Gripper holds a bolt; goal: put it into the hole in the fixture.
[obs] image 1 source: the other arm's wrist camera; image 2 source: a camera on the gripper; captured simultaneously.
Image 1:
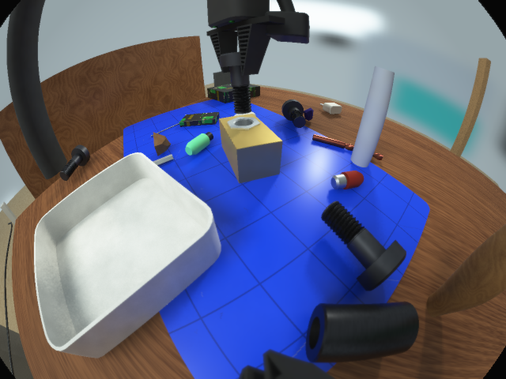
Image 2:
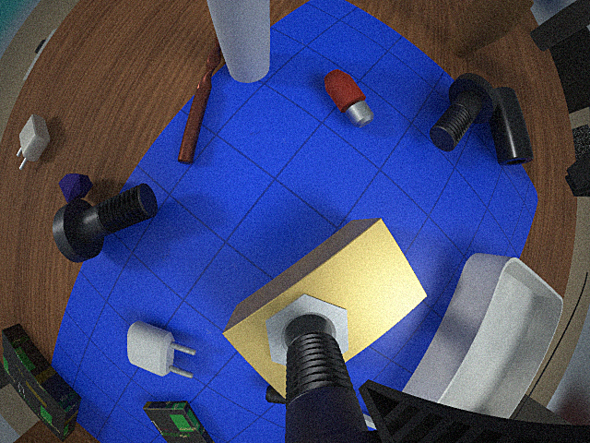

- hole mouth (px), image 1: (243, 122)
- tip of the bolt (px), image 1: (243, 111)
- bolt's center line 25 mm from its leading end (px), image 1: (241, 90)
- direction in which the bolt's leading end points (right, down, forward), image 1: [0.07, 0.77, 0.64]
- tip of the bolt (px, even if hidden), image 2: (313, 351)
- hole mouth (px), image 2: (308, 337)
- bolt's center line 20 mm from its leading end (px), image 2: (318, 386)
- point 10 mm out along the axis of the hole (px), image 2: (312, 348)
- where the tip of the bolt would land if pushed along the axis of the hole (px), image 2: (308, 337)
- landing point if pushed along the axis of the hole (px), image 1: (243, 122)
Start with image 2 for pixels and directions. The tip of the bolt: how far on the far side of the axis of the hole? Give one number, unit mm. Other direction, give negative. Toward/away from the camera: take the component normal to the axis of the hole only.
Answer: 0.0
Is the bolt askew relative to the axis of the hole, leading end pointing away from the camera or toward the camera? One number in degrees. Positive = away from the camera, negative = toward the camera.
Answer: -3
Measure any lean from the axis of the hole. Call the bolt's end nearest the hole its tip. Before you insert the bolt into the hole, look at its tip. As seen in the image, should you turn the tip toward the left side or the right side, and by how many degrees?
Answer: The left side, 4 degrees
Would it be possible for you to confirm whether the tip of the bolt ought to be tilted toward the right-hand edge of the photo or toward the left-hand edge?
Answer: It ought to be tilted toward the left-hand edge.
